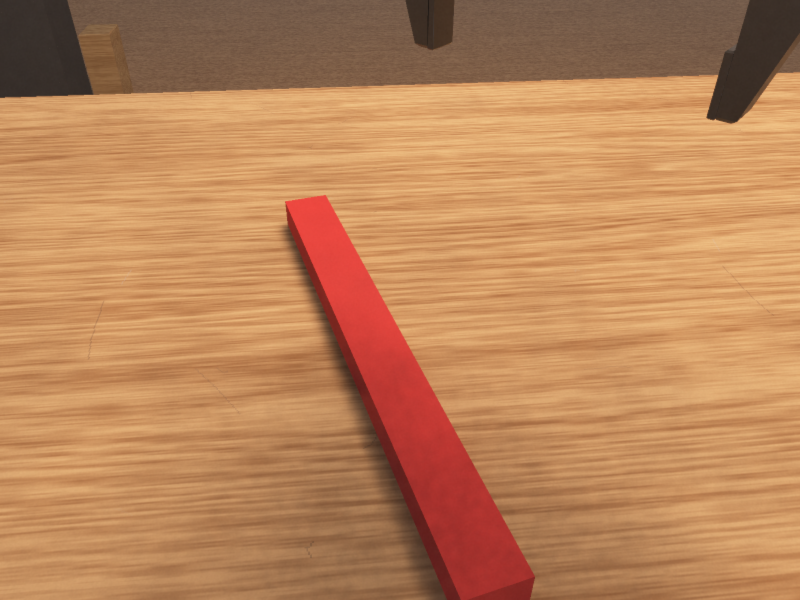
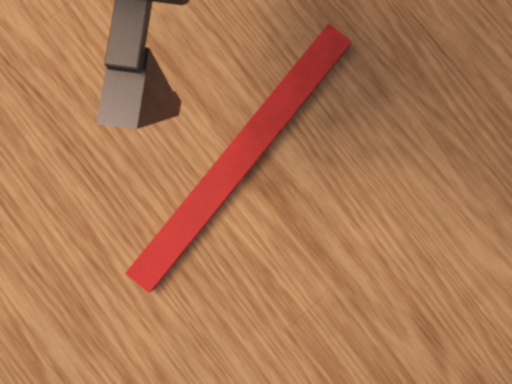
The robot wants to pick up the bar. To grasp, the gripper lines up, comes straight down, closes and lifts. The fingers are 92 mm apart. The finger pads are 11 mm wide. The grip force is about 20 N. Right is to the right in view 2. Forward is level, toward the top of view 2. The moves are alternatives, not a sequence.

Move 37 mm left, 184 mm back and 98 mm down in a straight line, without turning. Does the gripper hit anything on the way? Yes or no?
No

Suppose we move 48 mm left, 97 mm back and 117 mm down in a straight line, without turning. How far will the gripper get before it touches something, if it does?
About 148 mm

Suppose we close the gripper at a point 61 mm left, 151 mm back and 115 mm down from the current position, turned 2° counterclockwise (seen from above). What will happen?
A finger catches its edge, and pushes it aside.

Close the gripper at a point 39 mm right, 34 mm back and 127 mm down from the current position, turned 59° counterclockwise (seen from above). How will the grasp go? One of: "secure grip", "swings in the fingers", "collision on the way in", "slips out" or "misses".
collision on the way in

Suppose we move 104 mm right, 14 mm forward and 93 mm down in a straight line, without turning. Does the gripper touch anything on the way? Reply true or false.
false

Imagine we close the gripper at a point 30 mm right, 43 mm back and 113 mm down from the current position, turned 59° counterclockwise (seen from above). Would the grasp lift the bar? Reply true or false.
true

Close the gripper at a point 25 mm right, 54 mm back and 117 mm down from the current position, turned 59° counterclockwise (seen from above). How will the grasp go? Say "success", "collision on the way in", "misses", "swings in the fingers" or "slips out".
success

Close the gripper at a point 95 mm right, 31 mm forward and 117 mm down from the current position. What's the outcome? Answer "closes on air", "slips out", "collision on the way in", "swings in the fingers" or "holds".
slips out

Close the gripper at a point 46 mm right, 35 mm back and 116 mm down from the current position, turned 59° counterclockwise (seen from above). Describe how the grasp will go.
It's held firmly, and lifts cleanly.

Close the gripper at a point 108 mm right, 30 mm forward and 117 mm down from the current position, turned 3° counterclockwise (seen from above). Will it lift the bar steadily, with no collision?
No

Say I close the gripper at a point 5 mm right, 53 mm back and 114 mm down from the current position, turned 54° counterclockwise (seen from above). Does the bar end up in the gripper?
Yes.

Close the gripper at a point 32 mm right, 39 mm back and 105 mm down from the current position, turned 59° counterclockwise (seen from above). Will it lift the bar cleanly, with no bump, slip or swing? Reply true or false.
false

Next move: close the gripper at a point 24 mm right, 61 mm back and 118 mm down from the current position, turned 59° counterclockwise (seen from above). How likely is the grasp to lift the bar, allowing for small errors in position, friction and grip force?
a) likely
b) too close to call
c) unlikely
a

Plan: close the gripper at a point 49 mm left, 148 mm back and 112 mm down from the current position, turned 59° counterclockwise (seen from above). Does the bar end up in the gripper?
Yes.
